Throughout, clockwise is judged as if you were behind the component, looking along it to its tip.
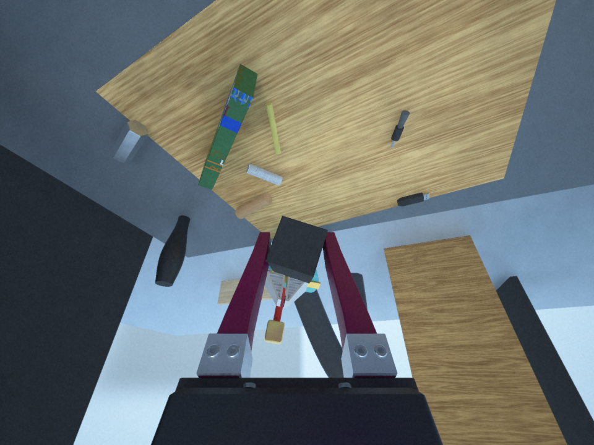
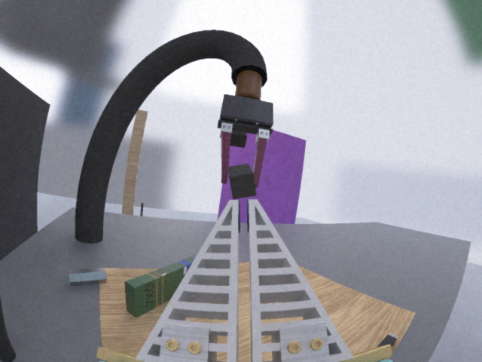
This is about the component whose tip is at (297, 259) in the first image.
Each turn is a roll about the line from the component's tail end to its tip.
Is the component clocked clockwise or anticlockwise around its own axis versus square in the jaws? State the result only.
clockwise

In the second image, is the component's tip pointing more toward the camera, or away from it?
toward
